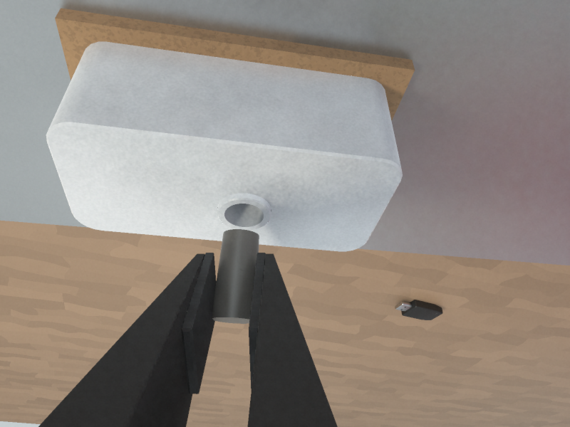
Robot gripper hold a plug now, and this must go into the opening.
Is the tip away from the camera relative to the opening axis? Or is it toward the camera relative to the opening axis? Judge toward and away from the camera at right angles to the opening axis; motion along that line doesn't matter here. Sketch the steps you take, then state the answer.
Tip at (241, 235), opening at (244, 215)
Gap along the axis ≈ 10.3 mm
Pushed straight in, it lands at (243, 206)
Its miss has a component of 9.5 px toward the camera
Scale that way ≈ 2.03 px/mm
Offset = 9.5 / 2.03 = 4.7 mm
So: Toward
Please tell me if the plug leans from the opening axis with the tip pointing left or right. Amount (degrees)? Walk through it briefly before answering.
Tip at (241, 235)
20 mm back along its center line: (235, 306)
If it were straight, that would be at (236, 300)
The difference has a component of 1.3 px left
At about 3.88 px/mm, that's 1.3 / 3.88 = 0.3 mm
Its back end leans asin(0.3 / 20) = 1° that way, so its tip points right
So: Right, 1°
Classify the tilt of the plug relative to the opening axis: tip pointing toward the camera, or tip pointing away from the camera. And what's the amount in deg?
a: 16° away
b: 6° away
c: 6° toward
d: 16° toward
d
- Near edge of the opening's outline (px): (244, 203)
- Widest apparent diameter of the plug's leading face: 36 px
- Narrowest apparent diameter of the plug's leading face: 11 px
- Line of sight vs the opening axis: 53°
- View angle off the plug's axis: 72°
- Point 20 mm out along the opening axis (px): (240, 273)
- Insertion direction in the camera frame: [0.00, -0.80, 0.60]
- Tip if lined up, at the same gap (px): (242, 244)
